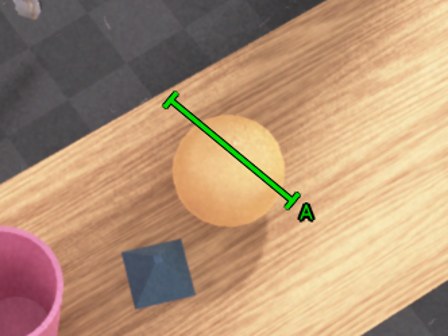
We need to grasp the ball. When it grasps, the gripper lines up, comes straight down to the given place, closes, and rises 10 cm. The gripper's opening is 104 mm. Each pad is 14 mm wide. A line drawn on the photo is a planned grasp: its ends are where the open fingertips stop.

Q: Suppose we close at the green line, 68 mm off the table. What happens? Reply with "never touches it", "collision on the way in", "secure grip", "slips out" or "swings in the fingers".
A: slips out
